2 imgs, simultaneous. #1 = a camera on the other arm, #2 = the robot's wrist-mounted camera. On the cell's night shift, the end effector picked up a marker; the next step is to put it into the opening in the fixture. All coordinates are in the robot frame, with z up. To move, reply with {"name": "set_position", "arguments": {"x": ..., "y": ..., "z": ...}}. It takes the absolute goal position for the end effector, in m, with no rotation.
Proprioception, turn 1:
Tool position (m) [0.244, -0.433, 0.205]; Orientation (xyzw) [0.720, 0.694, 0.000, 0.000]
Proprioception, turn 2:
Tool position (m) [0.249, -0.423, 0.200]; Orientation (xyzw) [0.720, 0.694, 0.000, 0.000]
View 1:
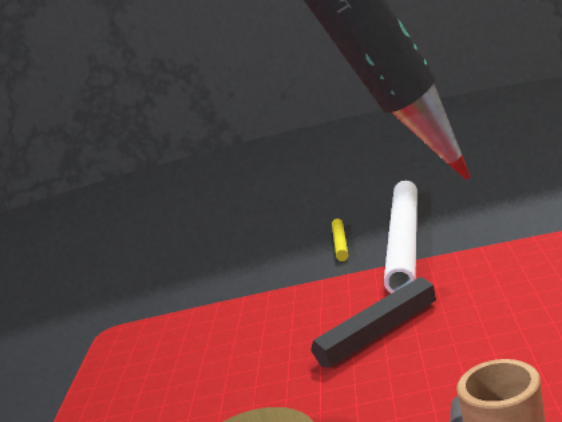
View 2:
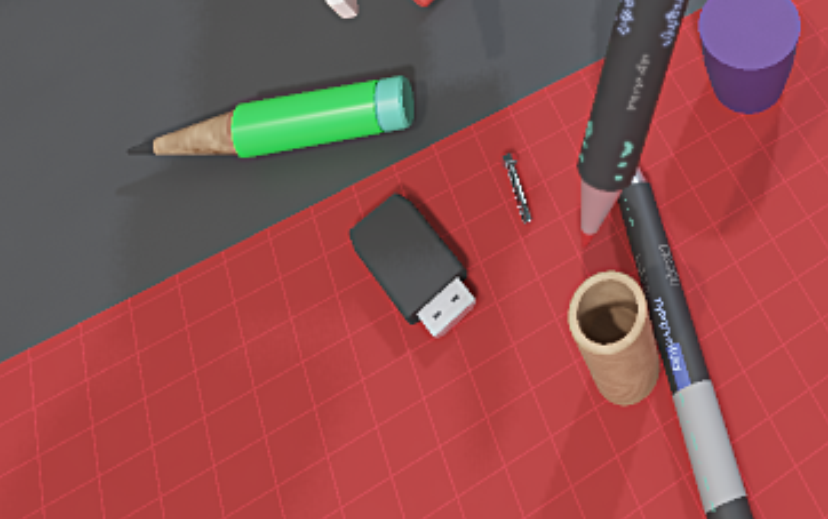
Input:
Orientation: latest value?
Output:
[0.720, 0.694, 0.000, 0.000]

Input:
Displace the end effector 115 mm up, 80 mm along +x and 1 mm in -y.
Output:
{"name": "set_position", "arguments": {"x": 0.329, "y": -0.424, "z": 0.315}}
